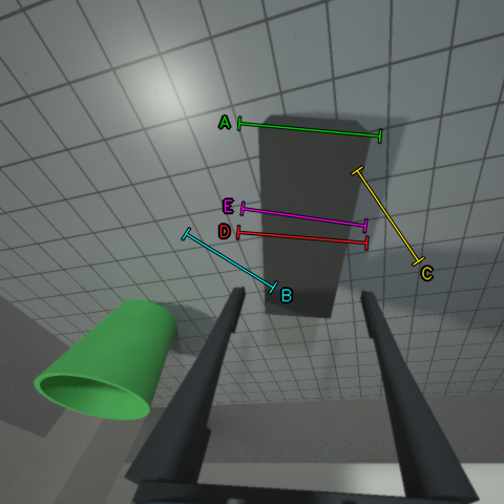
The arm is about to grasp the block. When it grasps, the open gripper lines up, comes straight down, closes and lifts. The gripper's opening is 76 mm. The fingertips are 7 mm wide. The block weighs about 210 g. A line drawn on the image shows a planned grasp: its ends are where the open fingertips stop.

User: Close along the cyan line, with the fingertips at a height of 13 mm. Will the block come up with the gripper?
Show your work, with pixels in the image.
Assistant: Open fingertips: [186, 233] and [273, 287]
Way in: a finger hits the block at [269, 314].
Answer: No
